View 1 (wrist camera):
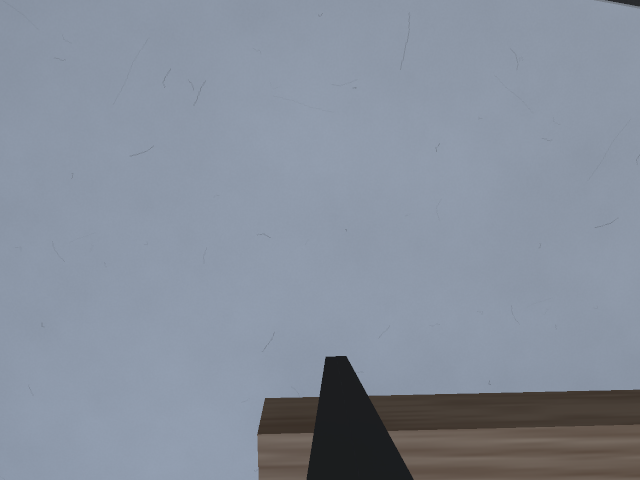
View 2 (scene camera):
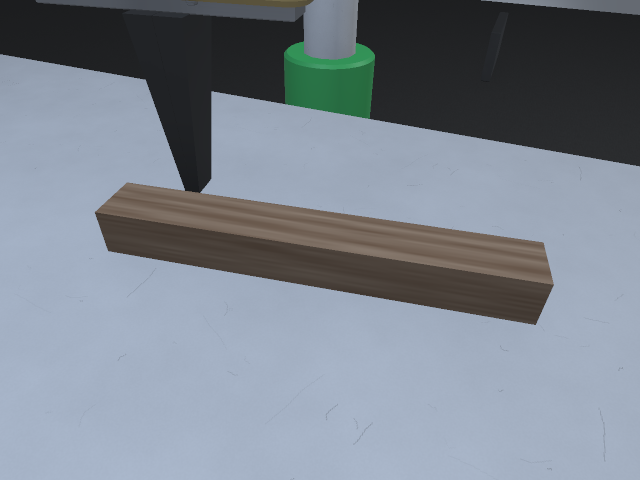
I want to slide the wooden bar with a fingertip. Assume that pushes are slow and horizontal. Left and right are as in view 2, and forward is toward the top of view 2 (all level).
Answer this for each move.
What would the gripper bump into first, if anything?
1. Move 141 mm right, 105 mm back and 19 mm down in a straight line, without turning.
The wooden bar
